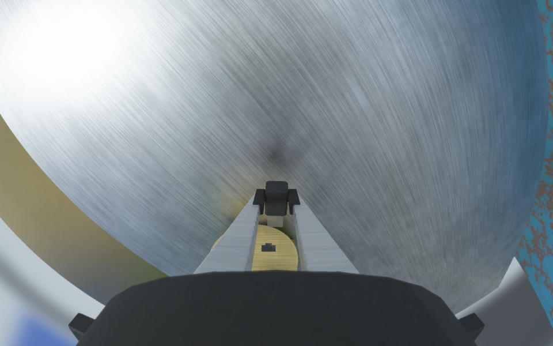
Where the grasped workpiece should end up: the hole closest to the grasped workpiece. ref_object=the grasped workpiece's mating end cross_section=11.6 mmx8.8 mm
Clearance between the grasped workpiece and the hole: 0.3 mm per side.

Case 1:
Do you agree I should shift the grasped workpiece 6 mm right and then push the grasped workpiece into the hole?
No. That move goes the wrong way. Tilt the grasped workpiece's rear end 2° left, pivoting on its tip. Shift the grasped workpiece 6 mm left. Then guide it straight in.
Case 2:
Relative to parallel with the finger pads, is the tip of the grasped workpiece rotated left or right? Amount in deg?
Left, 2°
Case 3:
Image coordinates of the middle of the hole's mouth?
(268, 248)
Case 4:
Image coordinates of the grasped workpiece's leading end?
(275, 223)
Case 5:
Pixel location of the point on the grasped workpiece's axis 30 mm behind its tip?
(276, 194)
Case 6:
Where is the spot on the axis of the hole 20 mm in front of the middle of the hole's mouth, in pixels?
(267, 233)
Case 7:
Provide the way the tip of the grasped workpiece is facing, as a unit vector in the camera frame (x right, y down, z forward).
[-0.04, 0.81, 0.58]
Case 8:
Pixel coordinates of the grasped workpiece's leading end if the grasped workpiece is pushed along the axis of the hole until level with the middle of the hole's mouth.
(275, 248)
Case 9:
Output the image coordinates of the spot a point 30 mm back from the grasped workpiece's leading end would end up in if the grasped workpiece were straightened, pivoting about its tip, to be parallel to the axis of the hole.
(274, 193)
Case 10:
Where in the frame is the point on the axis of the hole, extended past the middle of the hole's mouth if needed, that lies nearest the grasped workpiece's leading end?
(267, 223)
